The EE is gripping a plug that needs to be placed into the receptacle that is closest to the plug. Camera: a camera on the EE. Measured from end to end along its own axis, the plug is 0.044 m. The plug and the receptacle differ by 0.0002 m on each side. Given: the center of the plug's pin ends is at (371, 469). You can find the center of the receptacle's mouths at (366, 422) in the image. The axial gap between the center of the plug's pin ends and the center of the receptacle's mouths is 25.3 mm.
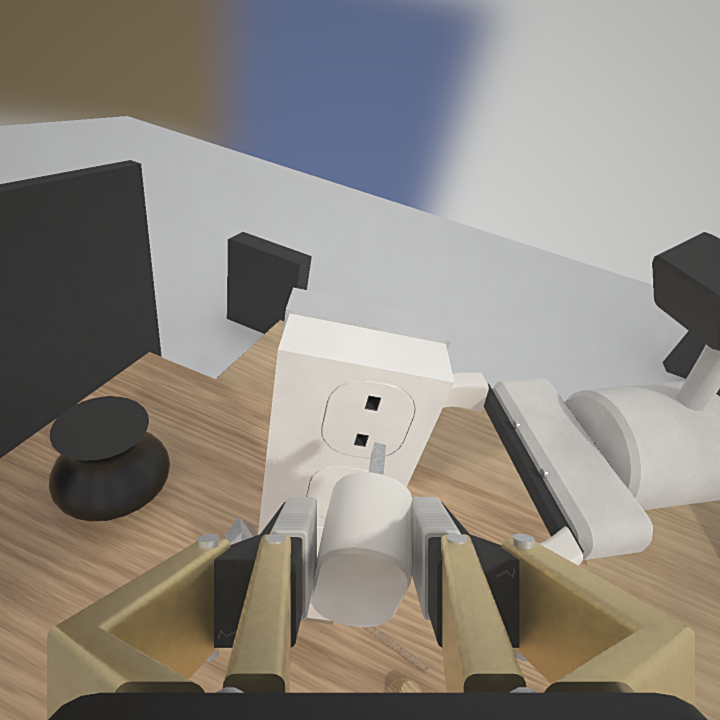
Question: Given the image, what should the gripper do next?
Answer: Tilt the plug's back end 4 degrees to the right and 4 degrees away from the viewer, pivoting on its leading end. Shift the plug 2.3 mm to the left and 1.8 mm away from the viewer. Then slide it straight in.

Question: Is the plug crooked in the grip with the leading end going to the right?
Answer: Yes

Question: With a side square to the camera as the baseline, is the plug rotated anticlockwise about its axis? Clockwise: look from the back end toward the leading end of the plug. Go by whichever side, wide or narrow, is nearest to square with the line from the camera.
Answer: No

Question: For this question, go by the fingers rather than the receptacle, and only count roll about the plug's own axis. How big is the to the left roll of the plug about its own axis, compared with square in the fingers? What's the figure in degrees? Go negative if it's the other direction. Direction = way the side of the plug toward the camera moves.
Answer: -11

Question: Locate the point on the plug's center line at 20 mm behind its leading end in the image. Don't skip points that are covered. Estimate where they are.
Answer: (366, 517)

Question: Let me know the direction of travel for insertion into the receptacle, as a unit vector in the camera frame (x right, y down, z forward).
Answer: [0.04, -0.61, 0.79]

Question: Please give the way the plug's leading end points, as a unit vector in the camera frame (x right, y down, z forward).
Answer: [0.12, -0.55, 0.83]

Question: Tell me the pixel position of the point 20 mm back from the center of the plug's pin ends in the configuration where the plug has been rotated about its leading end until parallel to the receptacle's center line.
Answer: (370, 520)

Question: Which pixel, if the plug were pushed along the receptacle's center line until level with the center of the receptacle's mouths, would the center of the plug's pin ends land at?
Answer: (372, 419)

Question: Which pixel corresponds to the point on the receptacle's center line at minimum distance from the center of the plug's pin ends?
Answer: (365, 472)
